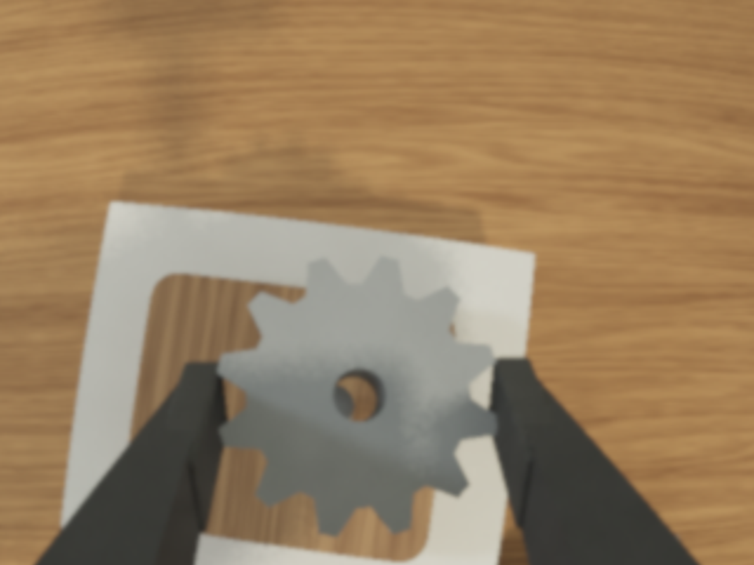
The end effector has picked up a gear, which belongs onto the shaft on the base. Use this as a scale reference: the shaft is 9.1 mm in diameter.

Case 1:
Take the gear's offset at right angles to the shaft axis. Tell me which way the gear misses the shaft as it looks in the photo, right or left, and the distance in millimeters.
Right, 4.1 millimeters
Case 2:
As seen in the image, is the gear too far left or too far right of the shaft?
Too far right
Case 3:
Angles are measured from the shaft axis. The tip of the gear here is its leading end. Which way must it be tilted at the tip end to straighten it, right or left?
right
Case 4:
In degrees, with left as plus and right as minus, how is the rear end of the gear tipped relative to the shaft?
-3°
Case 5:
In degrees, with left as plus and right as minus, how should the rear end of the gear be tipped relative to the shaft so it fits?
+3°
